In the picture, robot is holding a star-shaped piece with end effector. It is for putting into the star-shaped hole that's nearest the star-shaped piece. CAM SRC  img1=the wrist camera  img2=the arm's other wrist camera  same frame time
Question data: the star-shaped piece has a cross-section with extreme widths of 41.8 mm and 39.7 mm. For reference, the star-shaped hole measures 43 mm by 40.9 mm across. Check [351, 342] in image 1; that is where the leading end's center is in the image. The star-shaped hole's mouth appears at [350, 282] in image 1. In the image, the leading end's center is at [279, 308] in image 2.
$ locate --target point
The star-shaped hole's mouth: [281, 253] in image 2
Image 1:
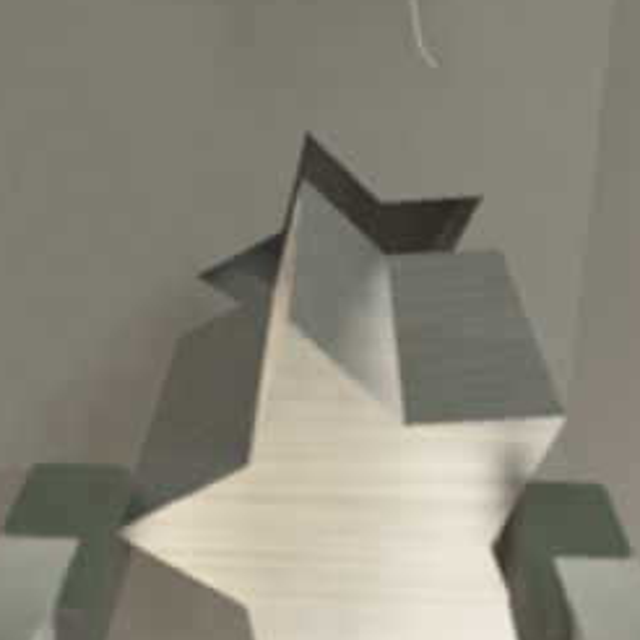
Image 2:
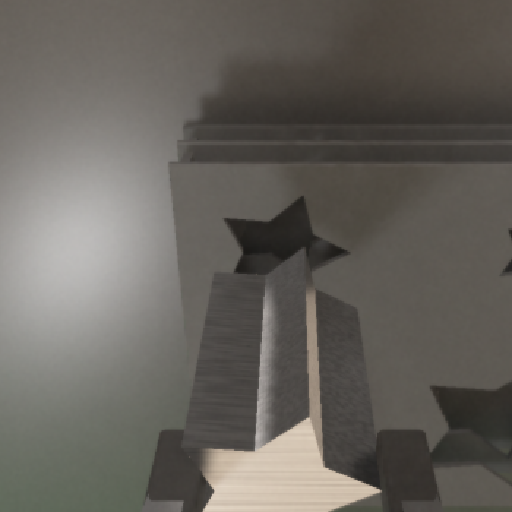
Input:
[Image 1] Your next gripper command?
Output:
It's lined up and straight, so slide it straight in.
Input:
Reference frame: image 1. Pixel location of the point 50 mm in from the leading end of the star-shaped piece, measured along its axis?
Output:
[354, 513]
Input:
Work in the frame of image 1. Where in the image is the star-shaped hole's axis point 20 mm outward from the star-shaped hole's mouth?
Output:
[351, 325]
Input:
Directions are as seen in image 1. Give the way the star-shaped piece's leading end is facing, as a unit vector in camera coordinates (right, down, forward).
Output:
[0.03, -0.41, 0.91]
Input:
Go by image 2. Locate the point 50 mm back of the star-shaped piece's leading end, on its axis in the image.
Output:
[275, 464]
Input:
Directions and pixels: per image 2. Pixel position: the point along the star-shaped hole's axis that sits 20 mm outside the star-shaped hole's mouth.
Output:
[280, 292]
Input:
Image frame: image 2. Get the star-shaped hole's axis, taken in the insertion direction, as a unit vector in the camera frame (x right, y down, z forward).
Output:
[0.00, -0.44, 0.90]
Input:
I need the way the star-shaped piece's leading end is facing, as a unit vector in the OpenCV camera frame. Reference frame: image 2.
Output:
[0.00, -0.44, 0.90]
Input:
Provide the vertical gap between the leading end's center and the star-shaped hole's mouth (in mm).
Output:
27.2 mm
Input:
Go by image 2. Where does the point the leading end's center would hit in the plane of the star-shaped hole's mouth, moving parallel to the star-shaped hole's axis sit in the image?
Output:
[281, 253]
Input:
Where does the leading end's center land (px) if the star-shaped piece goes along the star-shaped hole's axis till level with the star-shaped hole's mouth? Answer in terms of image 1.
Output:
[350, 282]
